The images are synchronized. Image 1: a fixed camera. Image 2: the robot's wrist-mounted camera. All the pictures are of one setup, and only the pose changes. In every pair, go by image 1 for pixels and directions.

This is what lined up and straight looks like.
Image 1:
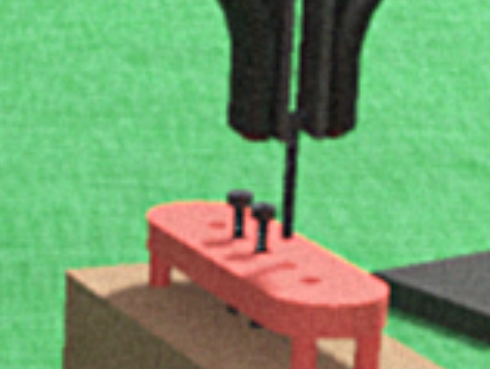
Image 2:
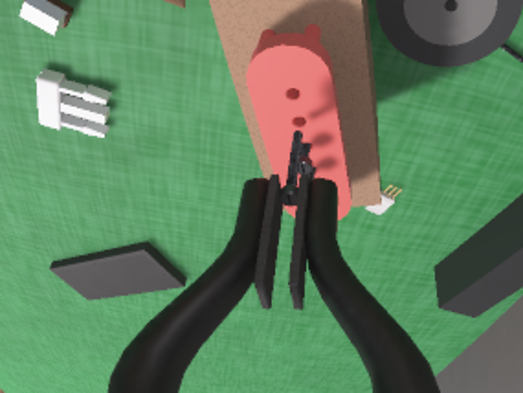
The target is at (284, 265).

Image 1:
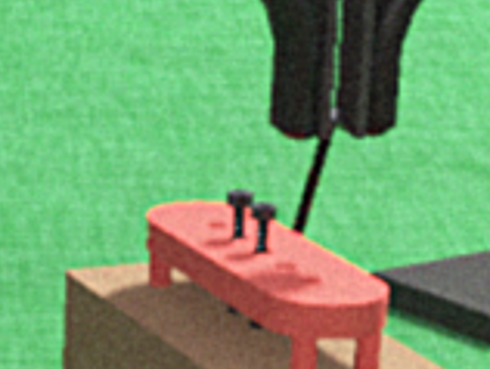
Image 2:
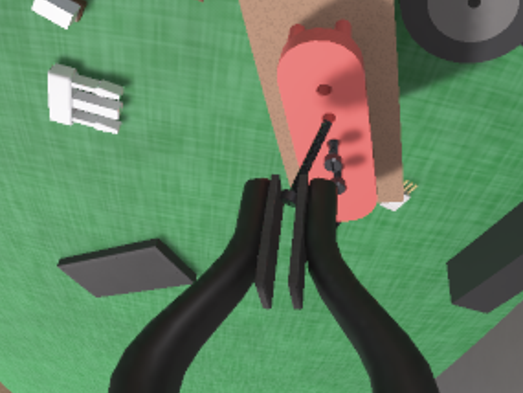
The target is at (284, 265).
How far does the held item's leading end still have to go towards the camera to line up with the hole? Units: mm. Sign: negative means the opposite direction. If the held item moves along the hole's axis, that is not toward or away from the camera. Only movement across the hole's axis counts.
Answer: -5.2
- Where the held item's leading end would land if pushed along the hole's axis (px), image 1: (294, 273)
